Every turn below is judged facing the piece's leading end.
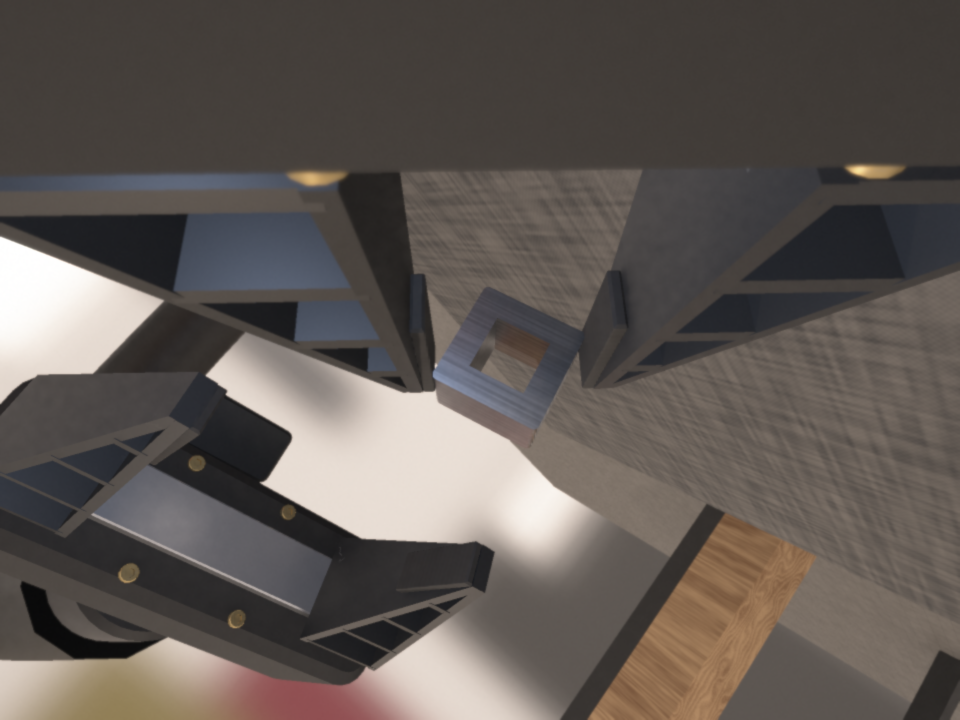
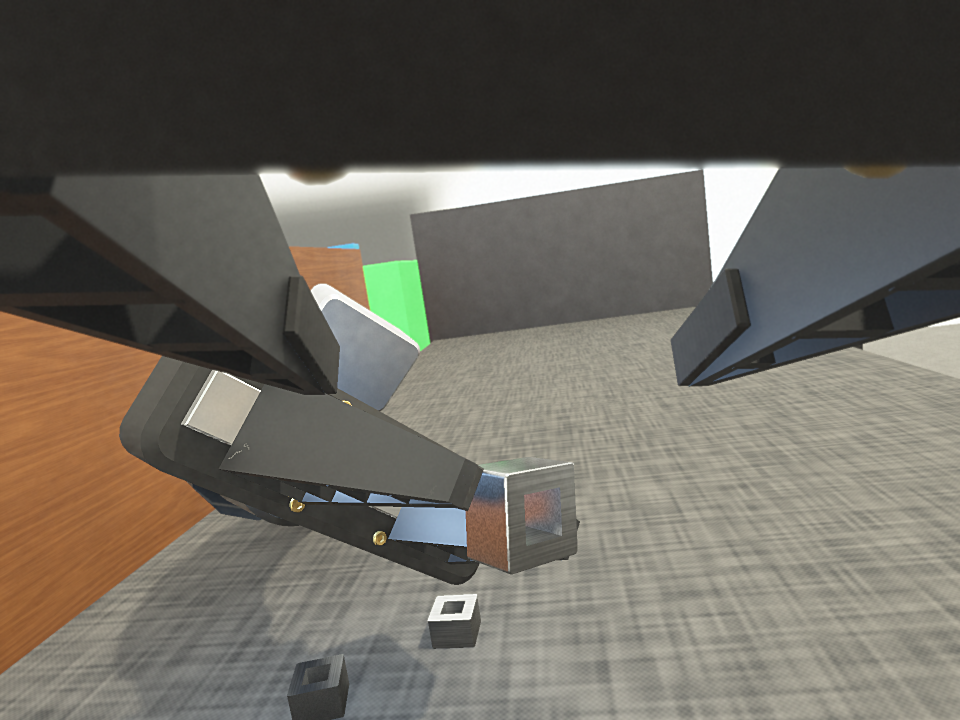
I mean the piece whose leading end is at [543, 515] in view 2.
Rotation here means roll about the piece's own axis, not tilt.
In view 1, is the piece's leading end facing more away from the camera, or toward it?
Away
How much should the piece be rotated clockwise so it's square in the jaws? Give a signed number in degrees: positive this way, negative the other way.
30
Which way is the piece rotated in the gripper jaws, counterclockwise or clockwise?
Counterclockwise
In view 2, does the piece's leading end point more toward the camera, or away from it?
Toward
